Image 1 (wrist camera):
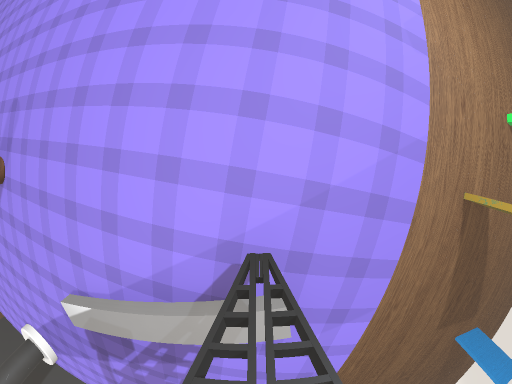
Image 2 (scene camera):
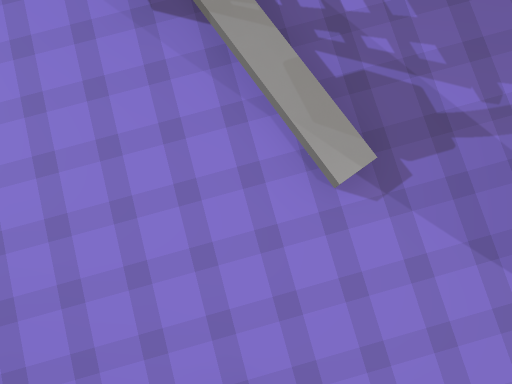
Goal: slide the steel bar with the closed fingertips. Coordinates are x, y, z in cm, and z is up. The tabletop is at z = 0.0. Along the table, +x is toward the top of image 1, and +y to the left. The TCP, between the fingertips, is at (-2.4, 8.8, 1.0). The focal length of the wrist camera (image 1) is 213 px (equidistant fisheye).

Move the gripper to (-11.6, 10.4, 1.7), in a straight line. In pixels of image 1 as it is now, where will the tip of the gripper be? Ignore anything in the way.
(236, 358)

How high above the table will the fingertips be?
1.7 cm

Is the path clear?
No
